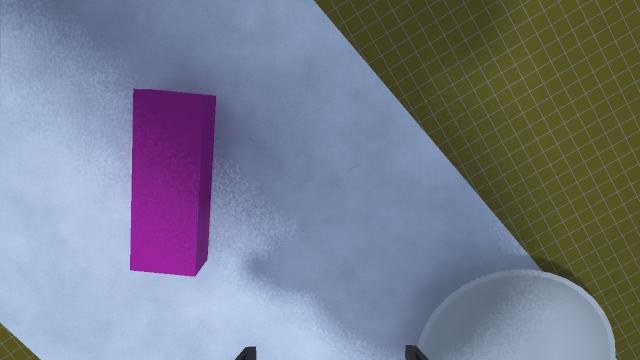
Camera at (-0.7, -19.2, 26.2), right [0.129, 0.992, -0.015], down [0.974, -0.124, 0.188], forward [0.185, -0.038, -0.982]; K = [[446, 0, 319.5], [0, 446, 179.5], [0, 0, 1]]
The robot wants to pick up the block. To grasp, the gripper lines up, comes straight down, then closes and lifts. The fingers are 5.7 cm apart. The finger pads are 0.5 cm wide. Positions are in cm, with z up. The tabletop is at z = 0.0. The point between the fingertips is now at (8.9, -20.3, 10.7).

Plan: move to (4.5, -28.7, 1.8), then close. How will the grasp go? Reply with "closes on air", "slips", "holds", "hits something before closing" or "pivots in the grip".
holds

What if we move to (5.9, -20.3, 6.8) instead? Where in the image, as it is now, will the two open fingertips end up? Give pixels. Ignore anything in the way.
(259, 244) and (384, 243)

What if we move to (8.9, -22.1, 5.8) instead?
(235, 300) and (351, 299)

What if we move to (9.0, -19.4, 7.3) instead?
(287, 310) and (412, 308)

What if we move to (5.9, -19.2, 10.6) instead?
(273, 273) and (426, 271)

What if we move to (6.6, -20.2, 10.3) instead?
(249, 292) and (399, 290)
